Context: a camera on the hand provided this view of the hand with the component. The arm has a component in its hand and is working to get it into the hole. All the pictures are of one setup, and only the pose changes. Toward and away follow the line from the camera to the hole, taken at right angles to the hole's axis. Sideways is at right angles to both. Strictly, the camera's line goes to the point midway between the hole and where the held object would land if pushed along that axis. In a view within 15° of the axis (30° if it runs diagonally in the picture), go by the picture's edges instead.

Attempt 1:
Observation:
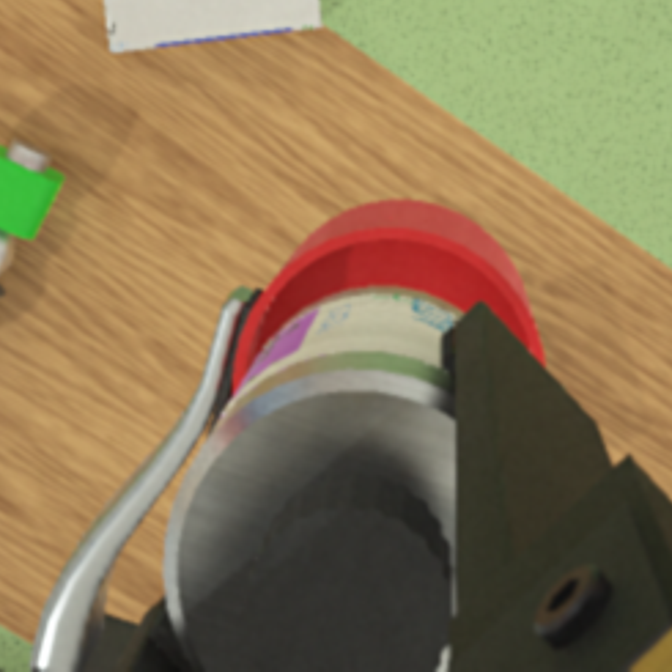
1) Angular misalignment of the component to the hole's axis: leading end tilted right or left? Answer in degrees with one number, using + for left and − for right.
0
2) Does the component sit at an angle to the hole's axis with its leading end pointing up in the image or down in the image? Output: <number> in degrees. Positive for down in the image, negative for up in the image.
0
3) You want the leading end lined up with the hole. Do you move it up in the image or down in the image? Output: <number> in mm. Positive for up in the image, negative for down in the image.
0
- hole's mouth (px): (390, 385)

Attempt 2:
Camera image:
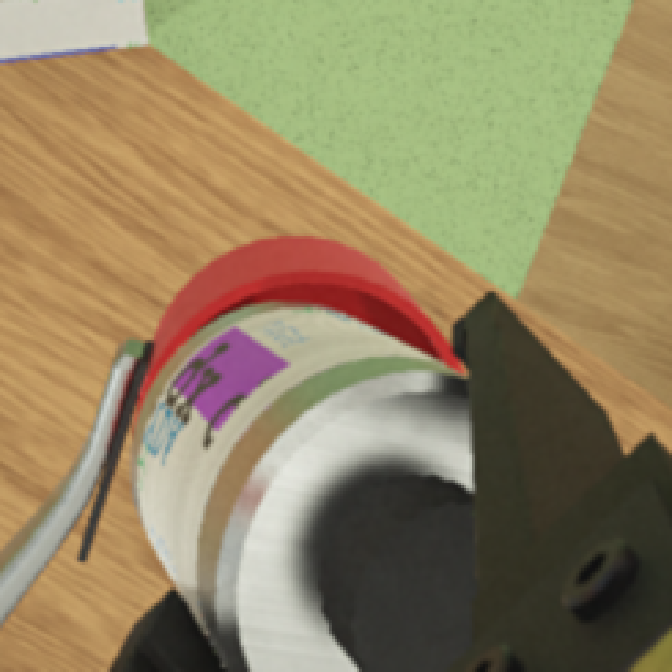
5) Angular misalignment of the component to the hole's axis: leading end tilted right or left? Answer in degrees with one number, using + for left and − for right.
13
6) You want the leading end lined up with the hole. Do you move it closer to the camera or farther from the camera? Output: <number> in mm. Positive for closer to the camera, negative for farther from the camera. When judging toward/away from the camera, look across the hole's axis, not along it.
-3
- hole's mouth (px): (307, 443)

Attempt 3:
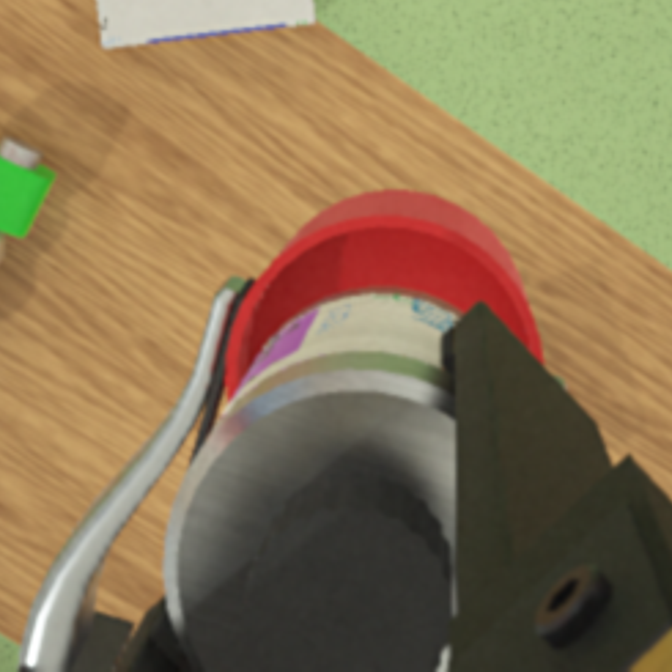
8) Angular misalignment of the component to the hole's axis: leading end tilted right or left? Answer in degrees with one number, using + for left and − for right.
0
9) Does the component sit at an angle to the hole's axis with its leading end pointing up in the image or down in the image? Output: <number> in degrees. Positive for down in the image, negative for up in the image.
0
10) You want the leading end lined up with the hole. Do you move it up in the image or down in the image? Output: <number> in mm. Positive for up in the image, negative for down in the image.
3
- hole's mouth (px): (385, 375)

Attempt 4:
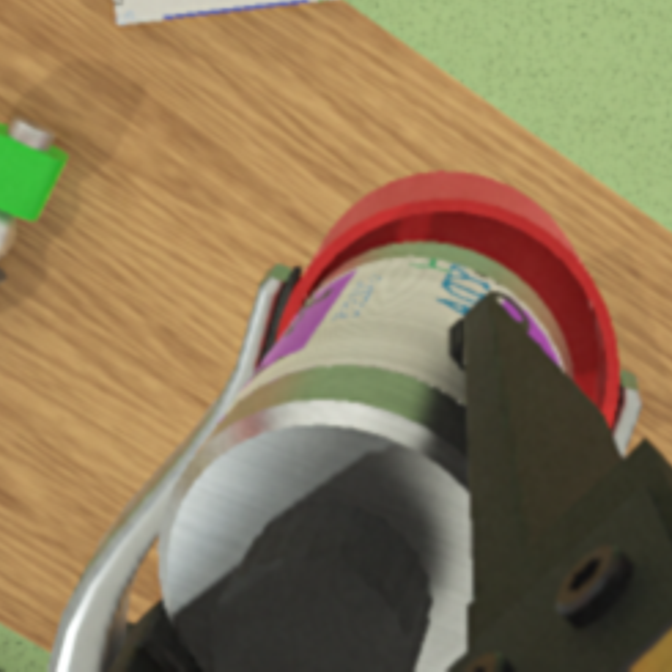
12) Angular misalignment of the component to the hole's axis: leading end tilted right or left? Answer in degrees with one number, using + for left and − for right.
-10
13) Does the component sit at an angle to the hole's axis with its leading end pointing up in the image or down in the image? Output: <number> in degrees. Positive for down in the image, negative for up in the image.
-11
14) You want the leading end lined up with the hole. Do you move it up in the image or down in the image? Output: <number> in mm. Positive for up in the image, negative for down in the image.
-1
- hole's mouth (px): (446, 372)

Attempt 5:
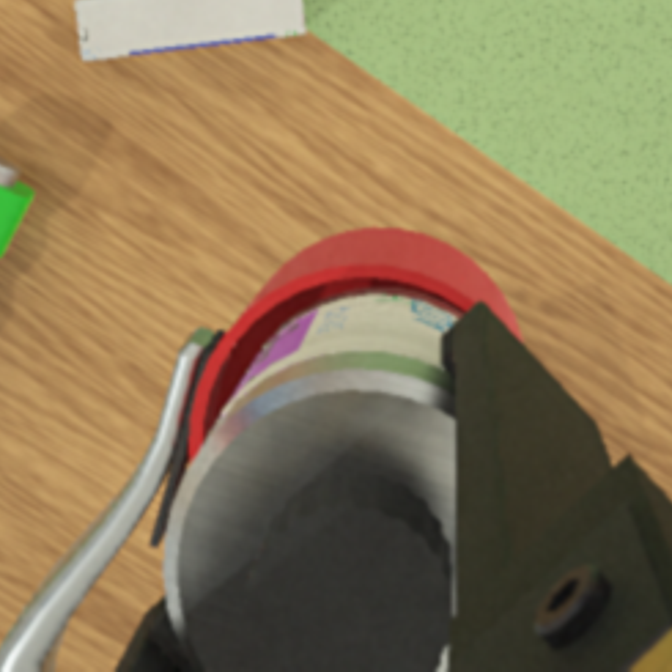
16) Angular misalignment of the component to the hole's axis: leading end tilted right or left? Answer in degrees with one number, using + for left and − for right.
0
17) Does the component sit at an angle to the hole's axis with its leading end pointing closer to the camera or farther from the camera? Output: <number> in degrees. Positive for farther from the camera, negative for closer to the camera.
0
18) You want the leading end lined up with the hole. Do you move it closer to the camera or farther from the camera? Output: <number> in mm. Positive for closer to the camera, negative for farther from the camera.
-3
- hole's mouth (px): (365, 441)

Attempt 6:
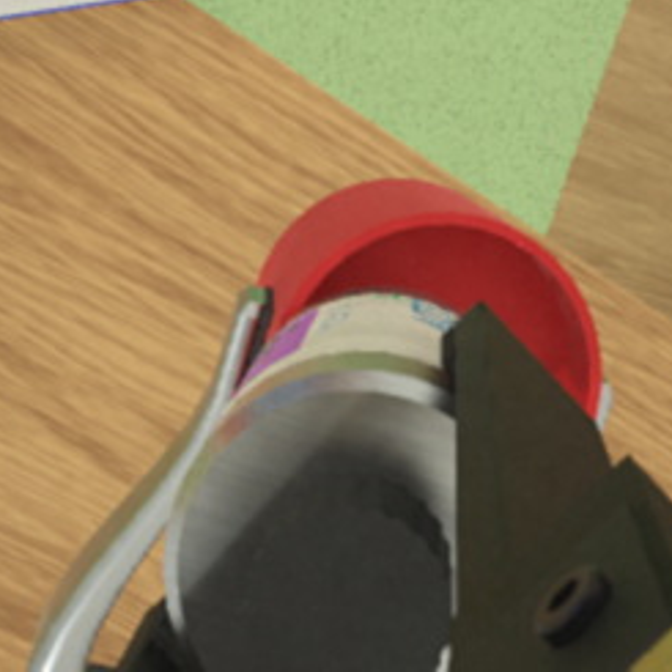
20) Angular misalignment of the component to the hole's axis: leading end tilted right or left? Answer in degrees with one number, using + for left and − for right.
-9
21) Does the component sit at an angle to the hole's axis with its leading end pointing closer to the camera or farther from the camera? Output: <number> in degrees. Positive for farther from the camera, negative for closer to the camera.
7
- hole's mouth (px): (438, 383)

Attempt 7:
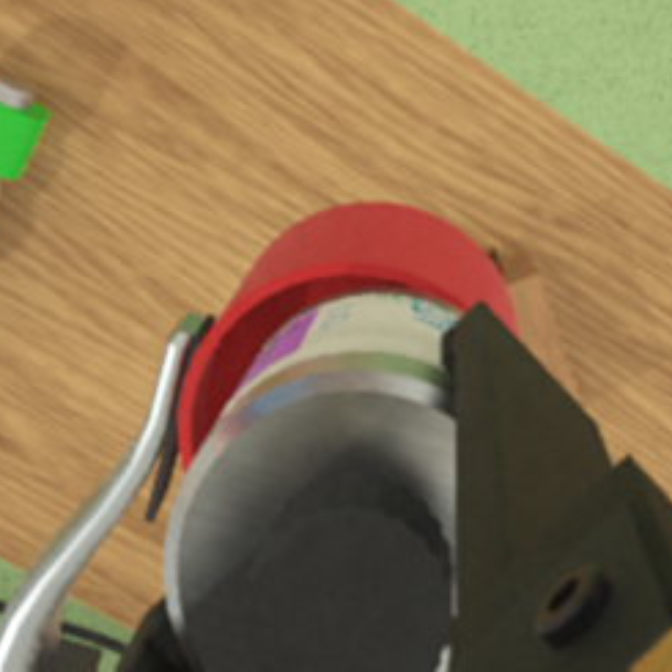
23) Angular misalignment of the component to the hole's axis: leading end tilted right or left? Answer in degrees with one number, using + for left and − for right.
0
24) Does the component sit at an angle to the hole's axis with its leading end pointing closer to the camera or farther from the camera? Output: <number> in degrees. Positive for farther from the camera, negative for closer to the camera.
6
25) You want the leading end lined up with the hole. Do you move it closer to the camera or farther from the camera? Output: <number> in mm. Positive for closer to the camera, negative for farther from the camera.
-3
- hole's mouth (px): (351, 433)
